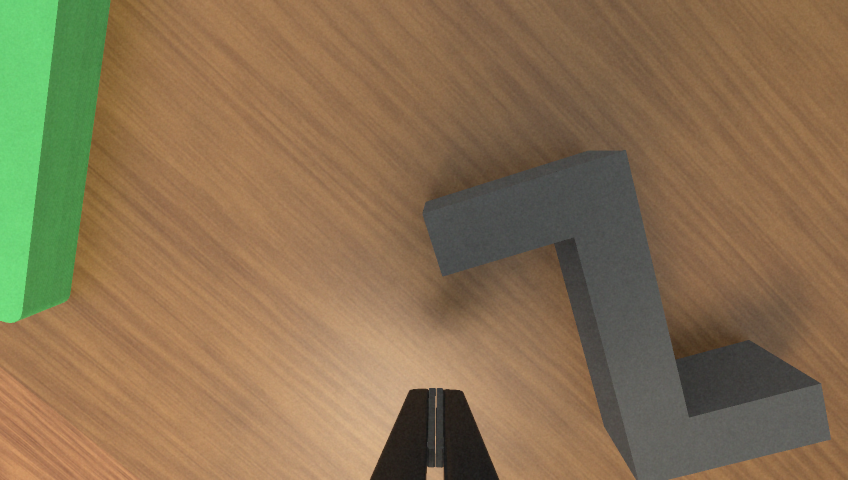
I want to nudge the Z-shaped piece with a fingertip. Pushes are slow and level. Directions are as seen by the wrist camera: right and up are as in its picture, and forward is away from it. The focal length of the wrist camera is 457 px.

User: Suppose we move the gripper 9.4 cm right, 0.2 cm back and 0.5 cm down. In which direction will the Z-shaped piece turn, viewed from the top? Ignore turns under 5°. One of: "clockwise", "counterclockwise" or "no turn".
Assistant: counterclockwise
